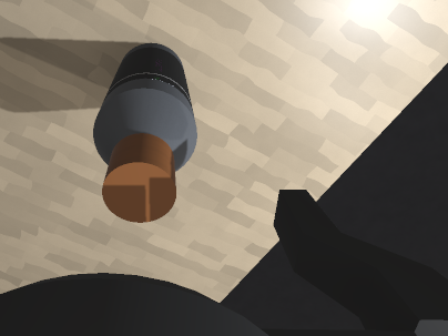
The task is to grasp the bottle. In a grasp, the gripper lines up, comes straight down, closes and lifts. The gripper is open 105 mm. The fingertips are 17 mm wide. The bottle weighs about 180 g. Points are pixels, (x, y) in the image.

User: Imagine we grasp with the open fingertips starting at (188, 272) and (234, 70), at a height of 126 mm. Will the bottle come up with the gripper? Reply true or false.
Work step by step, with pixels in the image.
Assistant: Way in: clear.
Between the pads: nothing. They close 7 mm to the side of it.
Answer: false
